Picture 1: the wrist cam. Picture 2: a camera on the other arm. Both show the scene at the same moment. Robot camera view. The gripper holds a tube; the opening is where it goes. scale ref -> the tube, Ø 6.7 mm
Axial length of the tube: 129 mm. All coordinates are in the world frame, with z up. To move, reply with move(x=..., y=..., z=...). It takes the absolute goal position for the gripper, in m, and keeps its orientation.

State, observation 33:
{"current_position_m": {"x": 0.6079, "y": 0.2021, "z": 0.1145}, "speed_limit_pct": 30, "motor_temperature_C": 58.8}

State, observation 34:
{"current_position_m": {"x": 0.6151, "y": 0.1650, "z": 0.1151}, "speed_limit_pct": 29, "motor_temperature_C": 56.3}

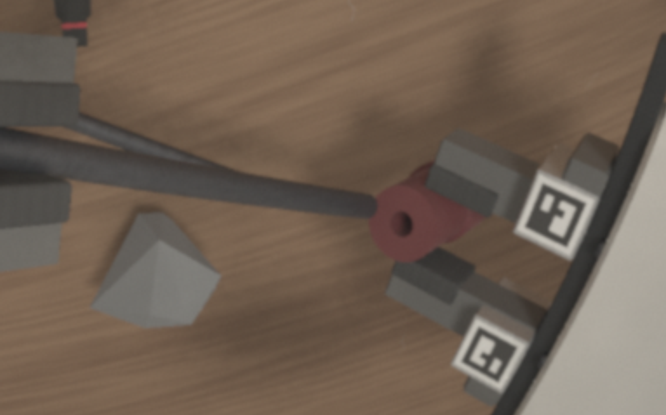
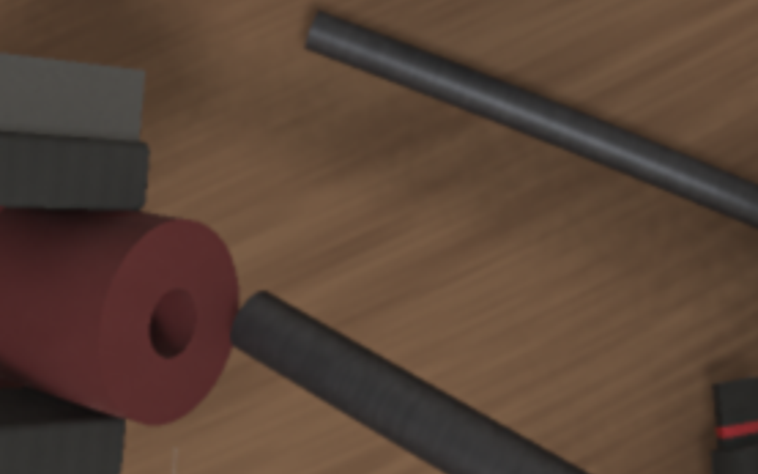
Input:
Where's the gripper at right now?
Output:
{"x": 0.6151, "y": 0.1650, "z": 0.1151}
